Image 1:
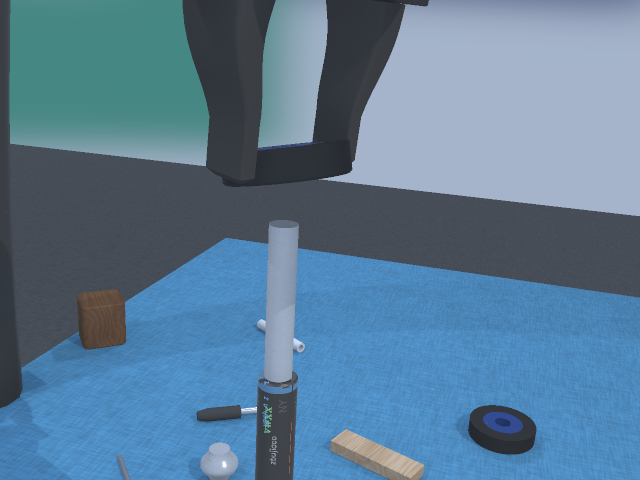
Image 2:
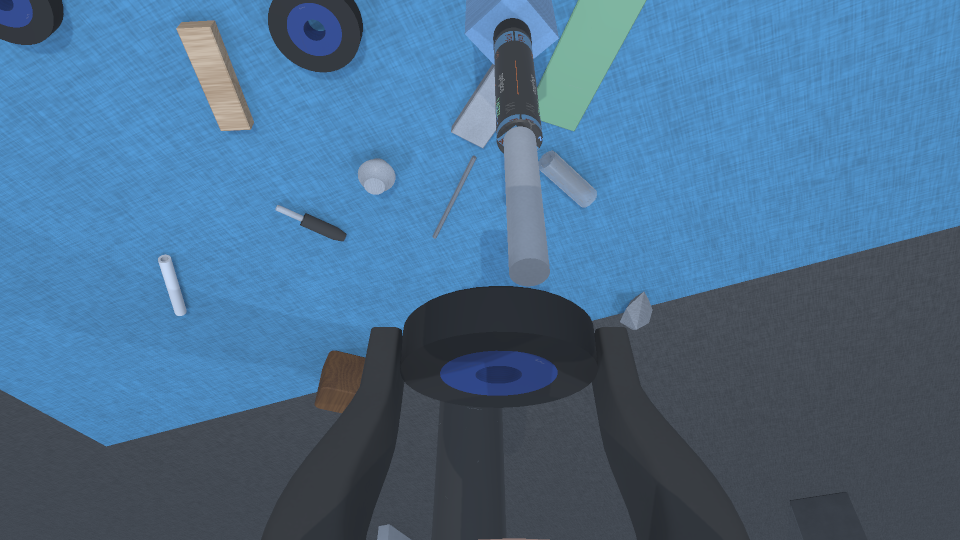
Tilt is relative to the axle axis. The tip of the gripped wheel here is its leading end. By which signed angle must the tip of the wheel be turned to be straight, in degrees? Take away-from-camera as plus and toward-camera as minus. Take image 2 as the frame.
+12°

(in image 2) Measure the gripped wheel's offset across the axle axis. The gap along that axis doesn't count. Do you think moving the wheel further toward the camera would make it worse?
No

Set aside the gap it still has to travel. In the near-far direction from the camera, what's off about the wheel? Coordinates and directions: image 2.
It's too far from the camera.

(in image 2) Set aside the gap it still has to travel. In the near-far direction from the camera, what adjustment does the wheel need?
Move it nearer the camera.

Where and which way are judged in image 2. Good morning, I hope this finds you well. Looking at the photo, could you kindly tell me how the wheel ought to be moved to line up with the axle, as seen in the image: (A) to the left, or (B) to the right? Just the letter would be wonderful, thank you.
B
